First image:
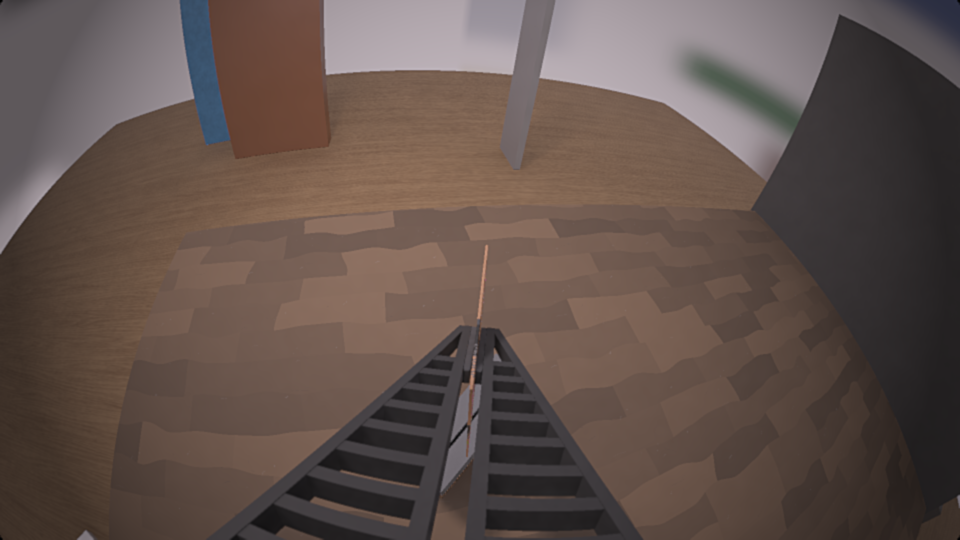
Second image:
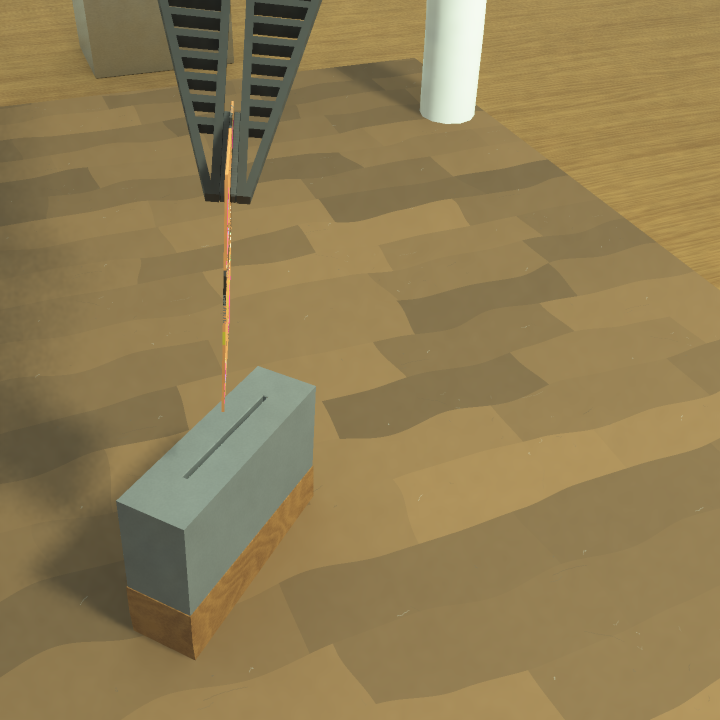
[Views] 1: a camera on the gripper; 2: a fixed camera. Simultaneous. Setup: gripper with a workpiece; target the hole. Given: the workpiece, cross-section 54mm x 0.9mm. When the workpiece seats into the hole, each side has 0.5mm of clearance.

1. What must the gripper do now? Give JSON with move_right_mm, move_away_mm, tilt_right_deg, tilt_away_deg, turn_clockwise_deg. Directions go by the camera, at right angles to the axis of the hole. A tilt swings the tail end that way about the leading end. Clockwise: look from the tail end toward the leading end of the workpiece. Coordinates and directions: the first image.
{"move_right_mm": 0.1, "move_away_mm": 0.4, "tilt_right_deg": 2, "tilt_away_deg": -2, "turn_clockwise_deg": 31}
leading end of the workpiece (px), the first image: (472, 406)
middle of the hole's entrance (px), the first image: (469, 422)
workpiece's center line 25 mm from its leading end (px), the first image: (473, 387)
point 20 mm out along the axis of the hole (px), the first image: (471, 413)
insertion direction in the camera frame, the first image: [-0.08, 0.65, 0.76]
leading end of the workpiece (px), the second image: (225, 362)
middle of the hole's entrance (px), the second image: (227, 434)
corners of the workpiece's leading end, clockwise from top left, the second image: (226, 321), (229, 321), (224, 409), (221, 409)
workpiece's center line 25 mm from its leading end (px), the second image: (226, 304)
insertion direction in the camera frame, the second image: [-0.06, 0.82, 0.57]
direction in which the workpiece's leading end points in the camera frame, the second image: [-0.11, 0.79, 0.60]
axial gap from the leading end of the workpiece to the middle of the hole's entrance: 32.9 mm
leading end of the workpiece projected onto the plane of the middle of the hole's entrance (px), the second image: (227, 433)
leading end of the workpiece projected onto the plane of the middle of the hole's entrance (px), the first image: (468, 422)
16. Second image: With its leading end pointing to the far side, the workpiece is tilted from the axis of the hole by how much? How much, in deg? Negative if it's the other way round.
+2.5
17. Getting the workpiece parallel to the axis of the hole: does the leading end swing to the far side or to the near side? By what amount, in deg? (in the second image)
2.5° to the near side
